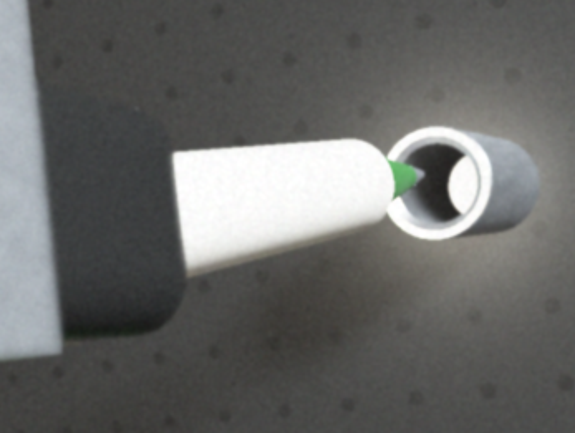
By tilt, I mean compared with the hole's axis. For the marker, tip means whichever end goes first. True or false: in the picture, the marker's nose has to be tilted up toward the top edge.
False

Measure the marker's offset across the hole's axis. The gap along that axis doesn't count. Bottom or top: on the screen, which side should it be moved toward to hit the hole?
bottom

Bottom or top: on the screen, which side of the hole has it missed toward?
top

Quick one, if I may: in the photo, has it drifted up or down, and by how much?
Up, 2 mm

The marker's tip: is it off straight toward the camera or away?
Toward, by 2°.

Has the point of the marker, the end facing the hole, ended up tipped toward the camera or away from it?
Toward the camera
